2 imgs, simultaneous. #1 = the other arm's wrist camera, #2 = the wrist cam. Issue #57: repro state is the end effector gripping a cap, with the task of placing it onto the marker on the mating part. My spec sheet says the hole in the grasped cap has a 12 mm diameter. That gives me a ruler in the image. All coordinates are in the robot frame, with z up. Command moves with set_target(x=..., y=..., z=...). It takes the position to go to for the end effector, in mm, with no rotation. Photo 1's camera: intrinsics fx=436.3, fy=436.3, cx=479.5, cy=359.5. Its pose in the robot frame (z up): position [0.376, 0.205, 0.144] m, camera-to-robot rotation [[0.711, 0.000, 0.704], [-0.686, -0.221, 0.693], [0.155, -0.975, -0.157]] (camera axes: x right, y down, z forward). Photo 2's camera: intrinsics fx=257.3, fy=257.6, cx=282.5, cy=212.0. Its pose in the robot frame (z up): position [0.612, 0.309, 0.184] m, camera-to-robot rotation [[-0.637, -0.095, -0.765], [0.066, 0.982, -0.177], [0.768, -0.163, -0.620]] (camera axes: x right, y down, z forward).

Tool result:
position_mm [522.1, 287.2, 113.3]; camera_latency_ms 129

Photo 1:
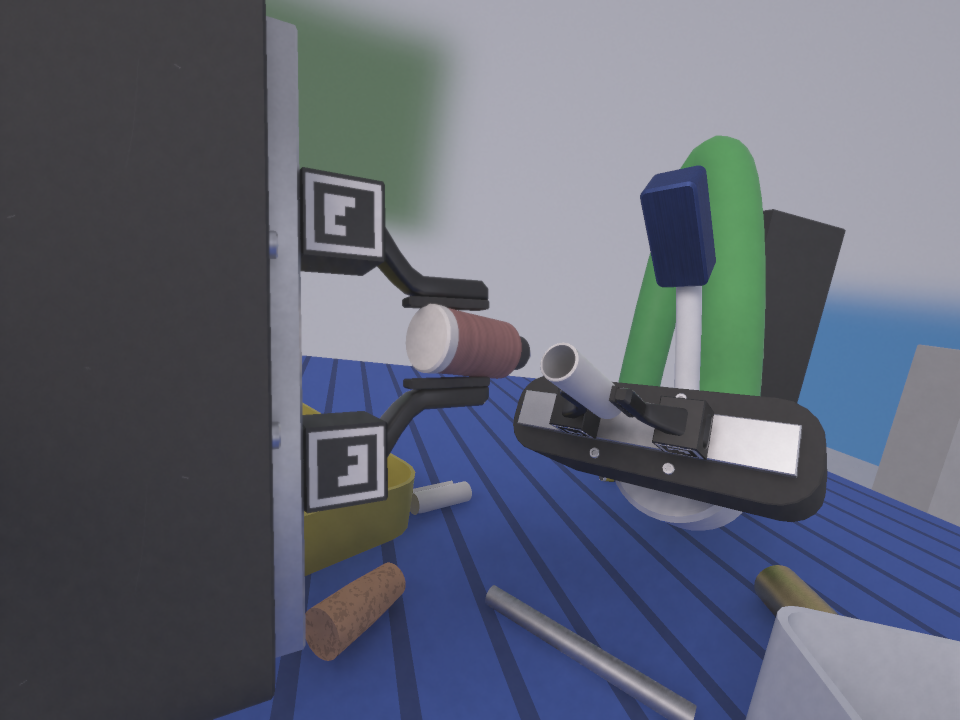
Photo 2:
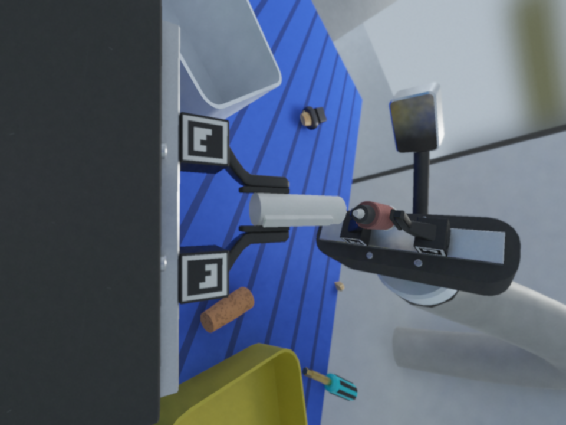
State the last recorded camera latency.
129 ms
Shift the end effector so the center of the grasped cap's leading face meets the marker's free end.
set_target(x=505.3, y=287.4, z=115.4)
